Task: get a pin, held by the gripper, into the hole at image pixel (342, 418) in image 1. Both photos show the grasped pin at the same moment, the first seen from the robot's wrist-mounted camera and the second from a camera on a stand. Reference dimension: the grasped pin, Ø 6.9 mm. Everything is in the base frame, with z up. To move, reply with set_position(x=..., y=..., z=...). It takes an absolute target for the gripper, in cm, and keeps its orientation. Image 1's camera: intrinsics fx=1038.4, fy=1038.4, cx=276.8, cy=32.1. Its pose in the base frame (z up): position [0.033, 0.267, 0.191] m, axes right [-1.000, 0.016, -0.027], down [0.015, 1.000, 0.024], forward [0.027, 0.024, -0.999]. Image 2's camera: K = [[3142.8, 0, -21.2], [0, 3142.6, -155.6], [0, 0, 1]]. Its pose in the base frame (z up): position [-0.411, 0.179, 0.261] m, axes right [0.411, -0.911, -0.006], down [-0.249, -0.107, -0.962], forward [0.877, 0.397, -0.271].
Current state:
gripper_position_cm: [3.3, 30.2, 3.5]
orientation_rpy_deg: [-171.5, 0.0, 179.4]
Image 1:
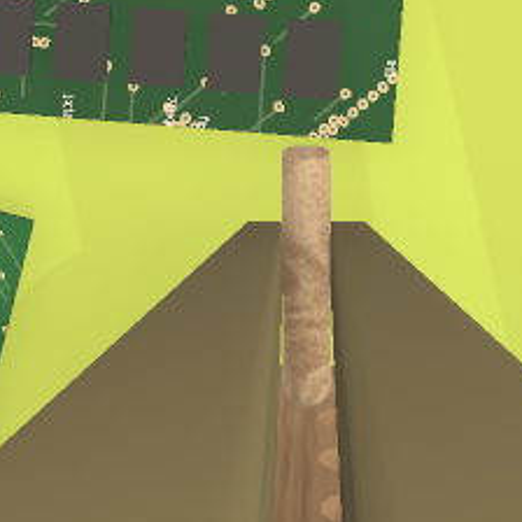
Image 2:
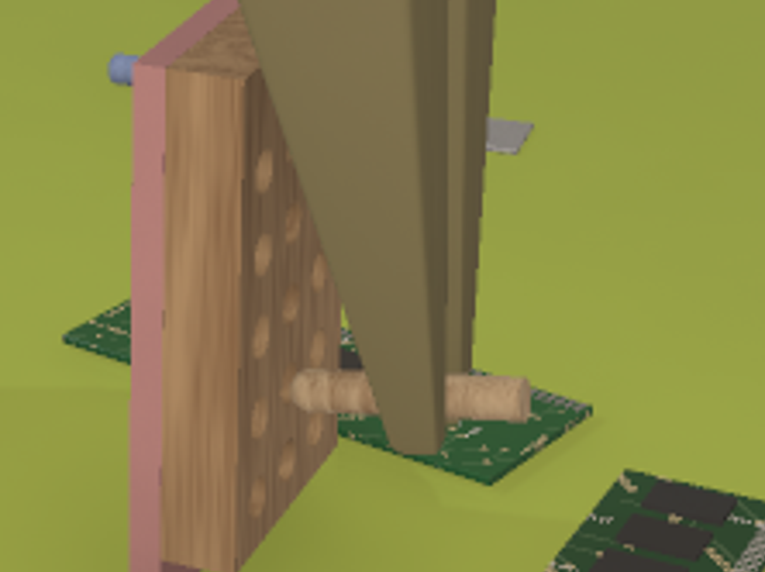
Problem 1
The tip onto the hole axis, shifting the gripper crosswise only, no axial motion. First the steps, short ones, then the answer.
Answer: Now at [3.3, 30.2, 3.5]
Move by [-0.5, 0.0, -0.3]
x: 3.3 - 0.5 = 2.8
y: 30.2 + 0.0 = 30.2
z: 3.5 - 0.3 = 3.2
Final answer: set_position(x=2.8, y=30.2, z=3.2)
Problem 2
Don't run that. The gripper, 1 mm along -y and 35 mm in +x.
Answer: set_position(x=6.8, y=30.1, z=3.5)
